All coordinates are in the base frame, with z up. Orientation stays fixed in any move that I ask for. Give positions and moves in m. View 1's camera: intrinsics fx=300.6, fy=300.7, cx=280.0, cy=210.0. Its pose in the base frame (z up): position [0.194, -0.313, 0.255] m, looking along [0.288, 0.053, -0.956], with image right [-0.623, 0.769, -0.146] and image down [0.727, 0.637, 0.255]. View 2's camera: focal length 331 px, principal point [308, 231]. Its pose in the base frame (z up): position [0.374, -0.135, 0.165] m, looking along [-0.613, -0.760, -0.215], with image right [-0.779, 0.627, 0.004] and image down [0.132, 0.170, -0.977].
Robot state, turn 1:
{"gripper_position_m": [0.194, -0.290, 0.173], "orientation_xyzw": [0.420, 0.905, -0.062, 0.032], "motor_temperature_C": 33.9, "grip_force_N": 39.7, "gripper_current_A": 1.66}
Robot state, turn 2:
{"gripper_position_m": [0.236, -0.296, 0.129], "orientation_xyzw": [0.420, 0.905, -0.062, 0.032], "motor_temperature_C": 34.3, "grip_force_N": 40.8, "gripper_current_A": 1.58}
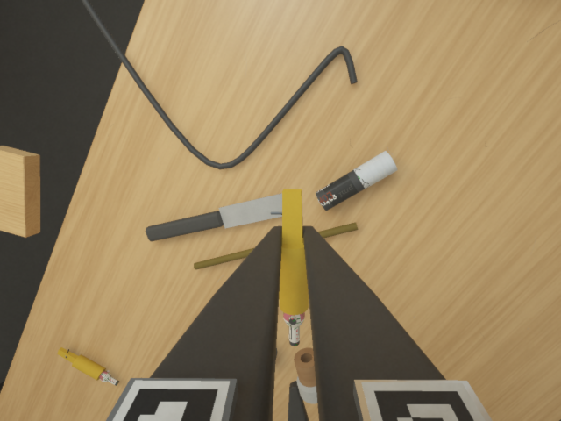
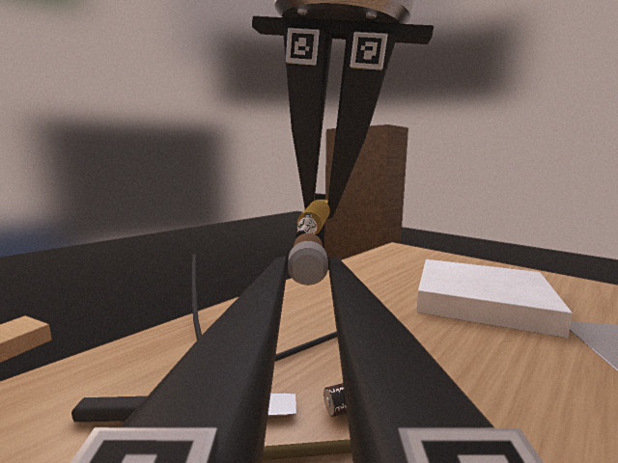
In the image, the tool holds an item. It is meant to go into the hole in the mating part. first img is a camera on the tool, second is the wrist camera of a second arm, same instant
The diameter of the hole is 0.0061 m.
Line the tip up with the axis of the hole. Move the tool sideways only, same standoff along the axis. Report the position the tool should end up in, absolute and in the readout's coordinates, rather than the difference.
[0.233, -0.294, 0.128]
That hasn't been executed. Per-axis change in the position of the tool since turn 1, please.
[0.042, -0.006, -0.044]
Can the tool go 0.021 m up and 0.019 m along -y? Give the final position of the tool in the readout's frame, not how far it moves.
[0.236, -0.315, 0.150]
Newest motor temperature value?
34.3 C
